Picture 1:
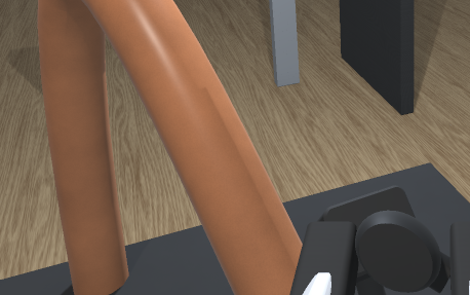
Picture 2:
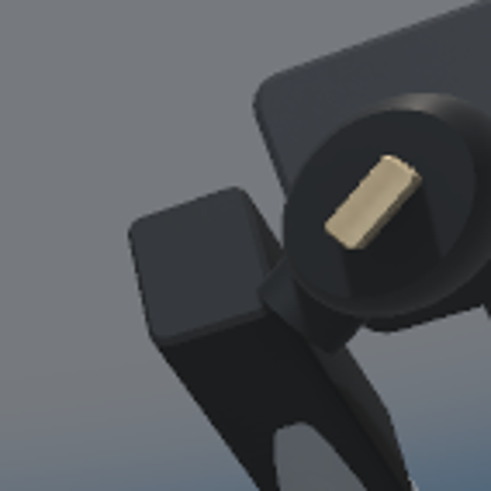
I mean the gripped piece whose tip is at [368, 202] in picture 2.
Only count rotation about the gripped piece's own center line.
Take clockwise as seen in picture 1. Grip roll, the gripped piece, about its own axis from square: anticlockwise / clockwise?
Clockwise

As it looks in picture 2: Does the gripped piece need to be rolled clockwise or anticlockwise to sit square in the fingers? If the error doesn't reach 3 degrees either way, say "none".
Clockwise
